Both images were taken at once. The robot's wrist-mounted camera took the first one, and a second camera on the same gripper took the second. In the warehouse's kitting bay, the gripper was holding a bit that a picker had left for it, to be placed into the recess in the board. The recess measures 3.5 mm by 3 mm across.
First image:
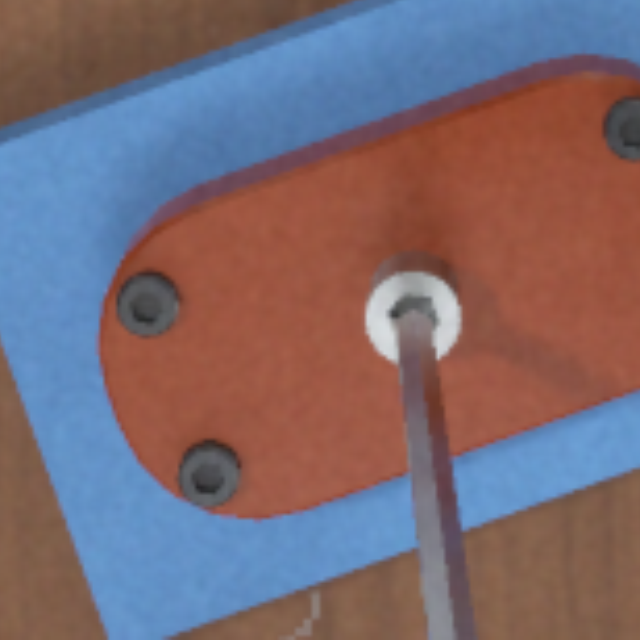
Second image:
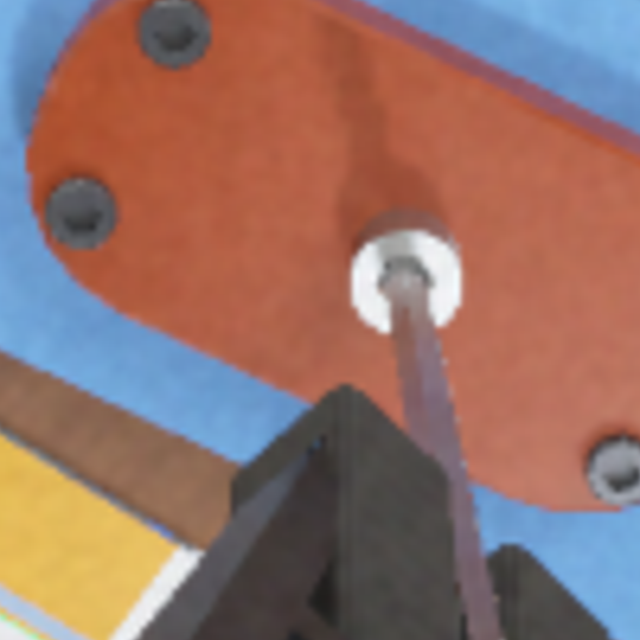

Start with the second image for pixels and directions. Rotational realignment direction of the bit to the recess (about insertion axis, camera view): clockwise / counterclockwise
counterclockwise
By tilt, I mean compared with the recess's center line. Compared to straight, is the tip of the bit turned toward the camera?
No
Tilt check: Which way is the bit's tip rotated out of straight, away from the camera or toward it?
The tip is rotated 7° away from the camera.
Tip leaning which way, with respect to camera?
Away from the camera.
